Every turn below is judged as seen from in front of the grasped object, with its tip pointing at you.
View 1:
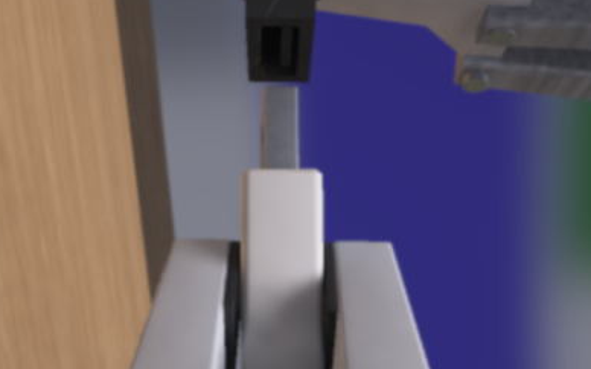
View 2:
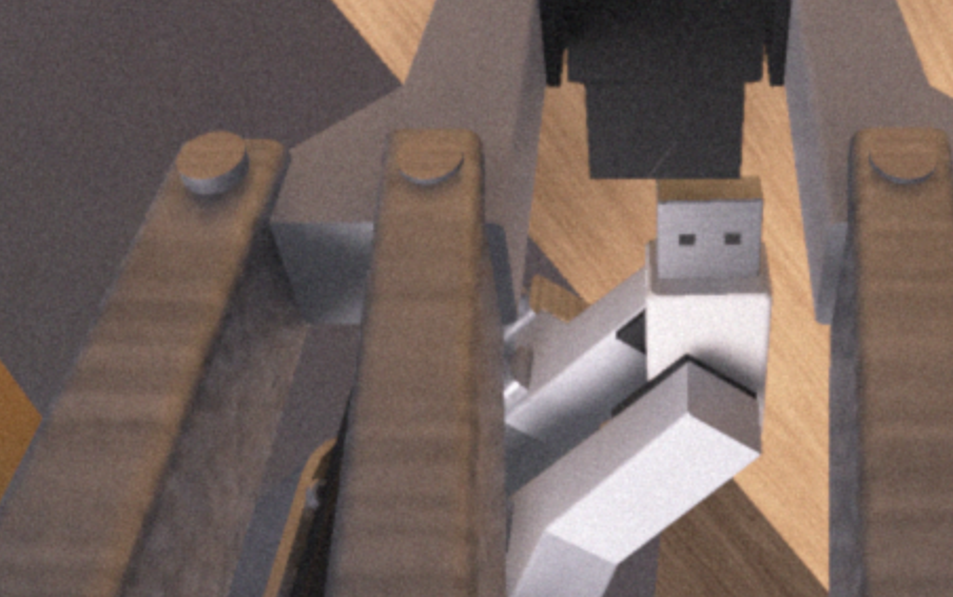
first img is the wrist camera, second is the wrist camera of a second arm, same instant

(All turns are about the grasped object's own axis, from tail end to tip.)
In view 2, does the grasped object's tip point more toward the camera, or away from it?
toward
